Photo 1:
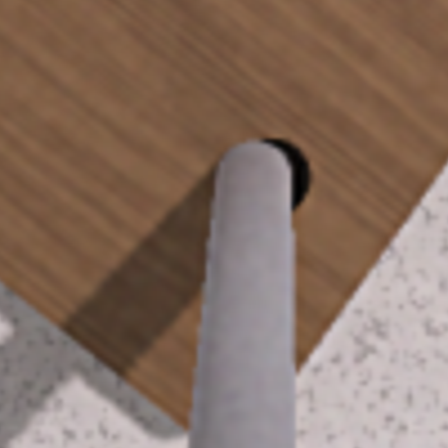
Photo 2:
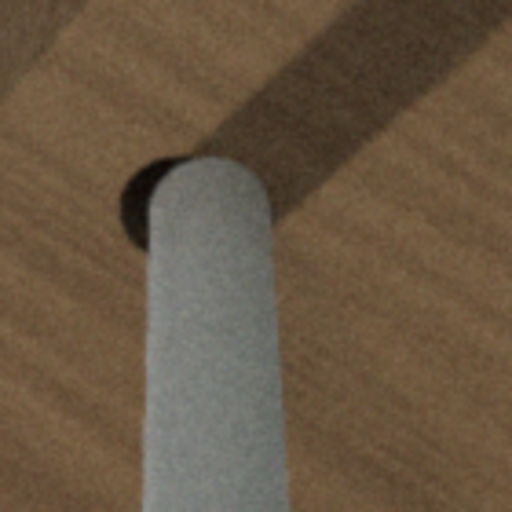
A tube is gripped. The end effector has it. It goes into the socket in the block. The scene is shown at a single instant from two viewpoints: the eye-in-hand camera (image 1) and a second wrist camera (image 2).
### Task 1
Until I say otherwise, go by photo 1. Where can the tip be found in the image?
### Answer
[253, 179]

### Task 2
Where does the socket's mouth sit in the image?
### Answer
[272, 178]

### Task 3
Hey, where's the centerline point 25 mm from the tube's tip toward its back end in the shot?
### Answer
[250, 255]

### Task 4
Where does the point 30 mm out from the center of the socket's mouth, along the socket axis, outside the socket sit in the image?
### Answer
[278, 238]

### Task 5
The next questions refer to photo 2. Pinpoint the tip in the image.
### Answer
[210, 213]

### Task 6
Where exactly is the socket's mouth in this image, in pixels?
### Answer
[179, 208]

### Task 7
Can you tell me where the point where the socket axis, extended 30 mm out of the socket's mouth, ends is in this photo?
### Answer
[168, 463]

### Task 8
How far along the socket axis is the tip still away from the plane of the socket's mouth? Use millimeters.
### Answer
0.6 mm

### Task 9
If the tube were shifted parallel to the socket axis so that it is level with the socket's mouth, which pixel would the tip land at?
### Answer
[210, 208]

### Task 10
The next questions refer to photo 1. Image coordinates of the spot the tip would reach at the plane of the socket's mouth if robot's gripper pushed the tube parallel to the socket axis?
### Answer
[253, 178]

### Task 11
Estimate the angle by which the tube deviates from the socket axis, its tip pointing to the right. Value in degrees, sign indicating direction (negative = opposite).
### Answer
+1

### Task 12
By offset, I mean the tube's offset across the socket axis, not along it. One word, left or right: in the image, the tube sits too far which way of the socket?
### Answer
left

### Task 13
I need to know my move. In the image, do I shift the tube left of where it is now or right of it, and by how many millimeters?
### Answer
Right of it, 2.2 mm

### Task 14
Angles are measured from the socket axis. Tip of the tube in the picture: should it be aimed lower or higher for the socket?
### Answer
lower

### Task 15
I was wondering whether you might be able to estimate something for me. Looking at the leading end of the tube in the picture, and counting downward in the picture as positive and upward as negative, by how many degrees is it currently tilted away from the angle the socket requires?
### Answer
-6°
